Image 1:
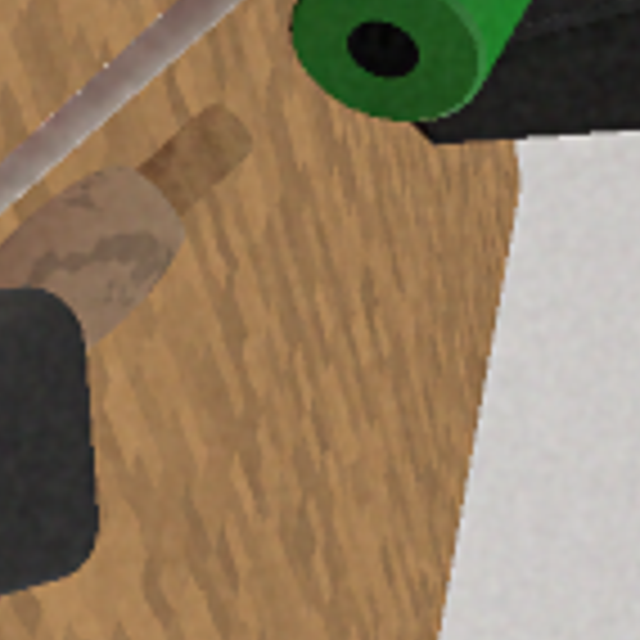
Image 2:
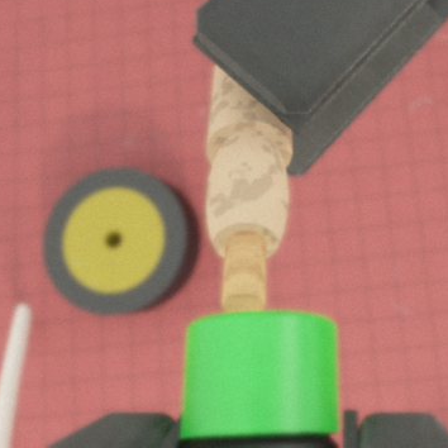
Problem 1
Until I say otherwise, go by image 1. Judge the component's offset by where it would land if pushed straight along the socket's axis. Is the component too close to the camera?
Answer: No.
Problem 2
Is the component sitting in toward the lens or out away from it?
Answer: out
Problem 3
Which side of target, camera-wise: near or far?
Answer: Far.
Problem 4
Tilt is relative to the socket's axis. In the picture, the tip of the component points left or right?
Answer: right
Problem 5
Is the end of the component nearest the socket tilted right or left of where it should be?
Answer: right
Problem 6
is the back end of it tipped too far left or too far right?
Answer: left
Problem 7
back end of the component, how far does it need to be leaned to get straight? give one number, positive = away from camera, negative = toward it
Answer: -16°
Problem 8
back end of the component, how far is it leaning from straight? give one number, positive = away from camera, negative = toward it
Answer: +16°
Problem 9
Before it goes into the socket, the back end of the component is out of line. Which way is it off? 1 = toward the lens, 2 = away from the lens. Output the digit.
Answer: 2
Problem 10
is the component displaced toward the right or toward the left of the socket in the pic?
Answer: toward the left
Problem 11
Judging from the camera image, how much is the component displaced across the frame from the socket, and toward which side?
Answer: 5.7 mm toward the left
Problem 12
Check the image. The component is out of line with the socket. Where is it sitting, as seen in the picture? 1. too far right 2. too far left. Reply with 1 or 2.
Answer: 2
